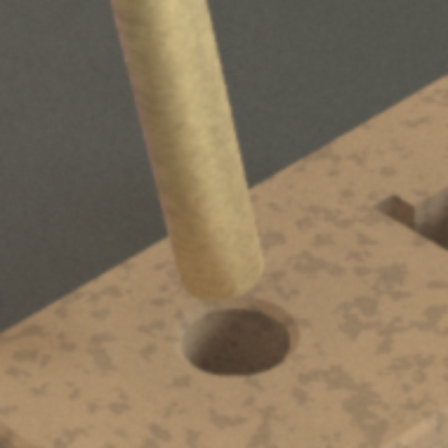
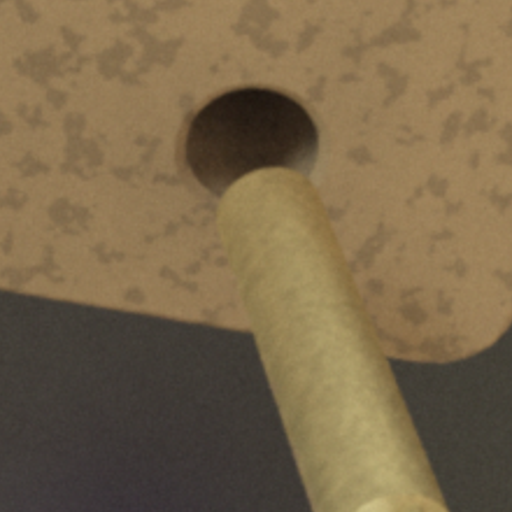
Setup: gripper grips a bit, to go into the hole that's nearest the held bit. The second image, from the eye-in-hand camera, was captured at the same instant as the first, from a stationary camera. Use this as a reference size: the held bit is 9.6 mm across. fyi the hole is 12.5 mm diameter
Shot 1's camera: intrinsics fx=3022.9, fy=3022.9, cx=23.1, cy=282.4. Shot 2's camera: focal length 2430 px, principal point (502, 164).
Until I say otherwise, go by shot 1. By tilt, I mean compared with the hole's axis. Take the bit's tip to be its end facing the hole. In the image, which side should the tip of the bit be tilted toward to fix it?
Left
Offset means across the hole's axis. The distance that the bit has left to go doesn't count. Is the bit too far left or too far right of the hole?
left
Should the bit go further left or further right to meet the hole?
right
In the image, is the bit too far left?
Yes
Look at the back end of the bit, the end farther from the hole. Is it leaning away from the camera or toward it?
Toward it
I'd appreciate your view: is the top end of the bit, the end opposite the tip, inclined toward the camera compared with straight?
Yes
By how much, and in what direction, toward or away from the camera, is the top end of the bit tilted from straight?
6° toward the camera
